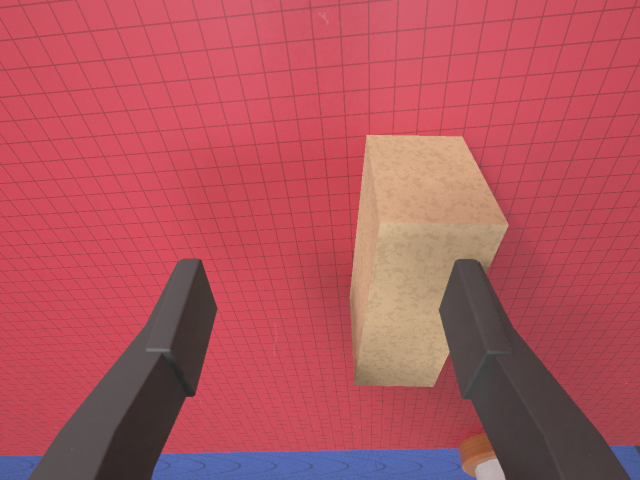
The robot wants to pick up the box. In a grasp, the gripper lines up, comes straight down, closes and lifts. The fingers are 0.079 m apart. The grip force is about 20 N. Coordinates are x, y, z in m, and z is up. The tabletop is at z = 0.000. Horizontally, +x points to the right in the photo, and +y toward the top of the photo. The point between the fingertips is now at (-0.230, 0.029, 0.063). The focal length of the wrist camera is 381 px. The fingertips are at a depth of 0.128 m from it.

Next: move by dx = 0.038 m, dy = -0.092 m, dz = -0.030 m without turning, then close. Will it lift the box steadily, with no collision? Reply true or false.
true

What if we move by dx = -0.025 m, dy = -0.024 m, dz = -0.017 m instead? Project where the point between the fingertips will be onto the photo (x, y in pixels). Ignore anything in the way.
(266, 291)

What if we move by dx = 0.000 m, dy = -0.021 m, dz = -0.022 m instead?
(326, 277)

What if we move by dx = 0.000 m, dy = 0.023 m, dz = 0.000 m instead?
(328, 235)

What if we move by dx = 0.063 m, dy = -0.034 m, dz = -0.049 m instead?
(454, 255)

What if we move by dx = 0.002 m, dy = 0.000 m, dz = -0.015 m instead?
(332, 254)

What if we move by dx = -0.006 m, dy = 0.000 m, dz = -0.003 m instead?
(310, 279)

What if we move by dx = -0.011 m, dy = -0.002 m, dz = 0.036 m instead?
(287, 391)

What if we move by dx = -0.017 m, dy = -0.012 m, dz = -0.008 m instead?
(282, 289)
